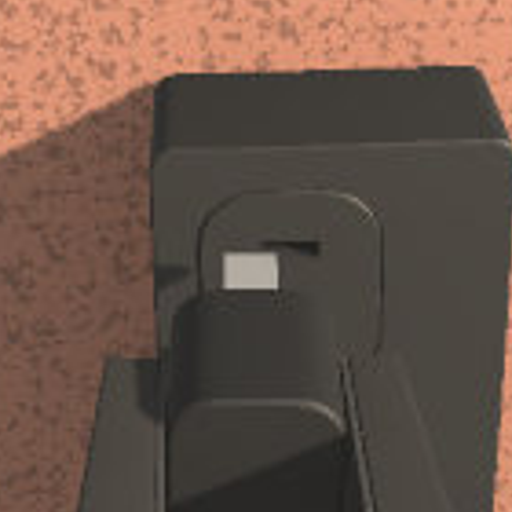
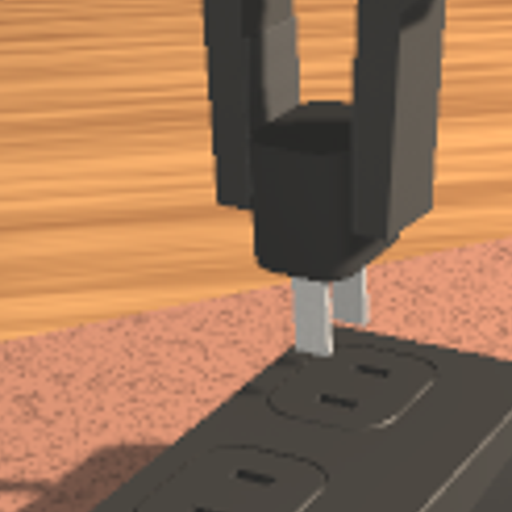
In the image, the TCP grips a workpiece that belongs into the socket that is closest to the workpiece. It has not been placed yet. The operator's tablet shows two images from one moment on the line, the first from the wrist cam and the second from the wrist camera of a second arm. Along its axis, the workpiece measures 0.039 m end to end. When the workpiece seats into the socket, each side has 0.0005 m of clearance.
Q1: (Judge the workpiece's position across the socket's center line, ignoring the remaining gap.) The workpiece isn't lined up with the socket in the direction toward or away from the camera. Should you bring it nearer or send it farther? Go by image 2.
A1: Nearer
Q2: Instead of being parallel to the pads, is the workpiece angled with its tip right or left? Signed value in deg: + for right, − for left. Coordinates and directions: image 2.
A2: 1
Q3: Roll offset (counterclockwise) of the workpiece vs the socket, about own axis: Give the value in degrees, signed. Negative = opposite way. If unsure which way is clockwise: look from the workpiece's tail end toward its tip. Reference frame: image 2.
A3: -2
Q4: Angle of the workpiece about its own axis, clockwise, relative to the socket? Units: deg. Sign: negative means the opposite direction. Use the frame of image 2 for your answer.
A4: 2
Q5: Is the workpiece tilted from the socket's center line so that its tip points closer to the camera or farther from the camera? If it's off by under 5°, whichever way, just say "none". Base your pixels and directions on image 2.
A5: none
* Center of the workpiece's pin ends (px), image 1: (249, 301)
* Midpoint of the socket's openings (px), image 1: (290, 292)
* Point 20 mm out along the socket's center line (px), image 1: (298, 377)
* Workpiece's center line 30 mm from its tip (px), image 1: (253, 445)
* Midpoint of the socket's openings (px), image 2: (353, 385)
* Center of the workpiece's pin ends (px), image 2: (332, 337)
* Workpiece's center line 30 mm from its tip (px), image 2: (324, 175)
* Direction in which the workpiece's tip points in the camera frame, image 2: [-0.01, 0.89, 0.45]
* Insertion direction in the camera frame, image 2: [-0.03, 0.90, 0.43]
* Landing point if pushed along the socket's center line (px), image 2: (333, 372)
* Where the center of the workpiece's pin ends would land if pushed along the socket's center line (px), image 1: (248, 274)
